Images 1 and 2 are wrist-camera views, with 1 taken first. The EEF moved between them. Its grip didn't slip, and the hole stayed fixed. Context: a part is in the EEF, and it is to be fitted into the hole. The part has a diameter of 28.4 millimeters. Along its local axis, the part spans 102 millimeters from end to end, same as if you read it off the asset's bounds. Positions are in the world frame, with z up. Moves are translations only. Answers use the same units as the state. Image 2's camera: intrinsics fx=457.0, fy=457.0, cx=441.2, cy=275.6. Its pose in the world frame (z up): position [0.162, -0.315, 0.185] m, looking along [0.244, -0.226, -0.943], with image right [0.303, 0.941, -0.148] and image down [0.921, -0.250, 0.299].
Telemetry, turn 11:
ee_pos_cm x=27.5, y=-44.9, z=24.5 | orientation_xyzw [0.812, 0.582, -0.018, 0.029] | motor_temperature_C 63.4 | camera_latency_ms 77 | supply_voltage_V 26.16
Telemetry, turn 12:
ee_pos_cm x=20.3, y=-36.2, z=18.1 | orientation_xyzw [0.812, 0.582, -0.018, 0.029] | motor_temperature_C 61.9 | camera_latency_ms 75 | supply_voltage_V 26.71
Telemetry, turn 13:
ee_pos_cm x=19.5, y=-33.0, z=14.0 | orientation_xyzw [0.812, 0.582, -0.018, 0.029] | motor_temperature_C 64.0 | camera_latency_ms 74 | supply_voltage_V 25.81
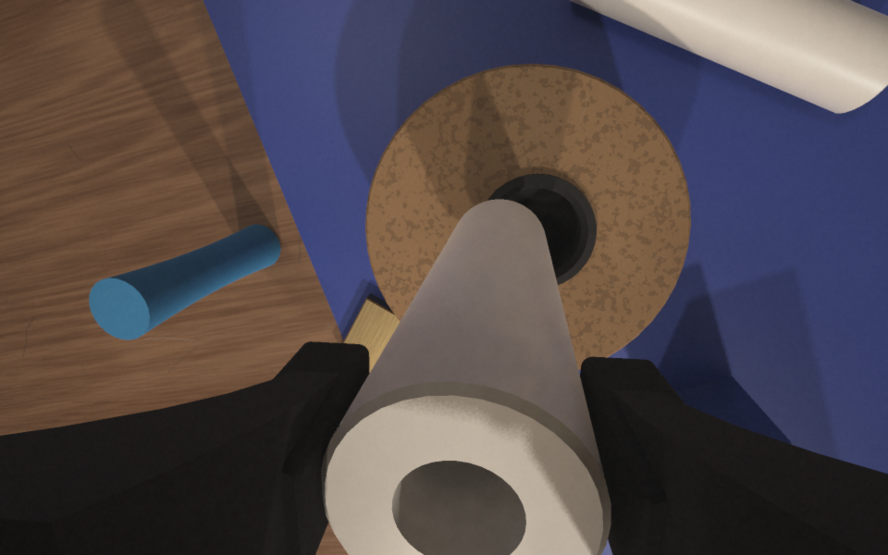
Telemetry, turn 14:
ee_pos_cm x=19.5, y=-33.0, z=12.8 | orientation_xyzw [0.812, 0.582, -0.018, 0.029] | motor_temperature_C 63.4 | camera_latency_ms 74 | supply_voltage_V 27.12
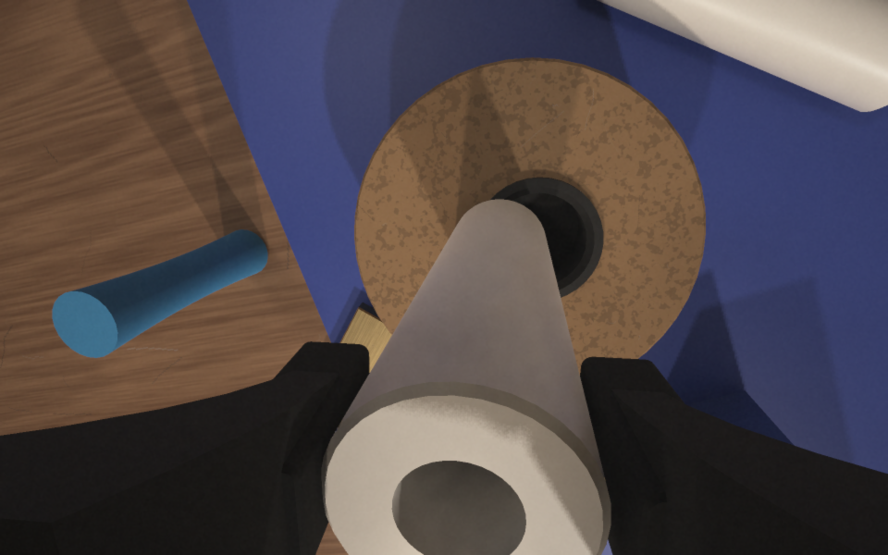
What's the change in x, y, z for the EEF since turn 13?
x=0.0, y=0.0, z=-1.2
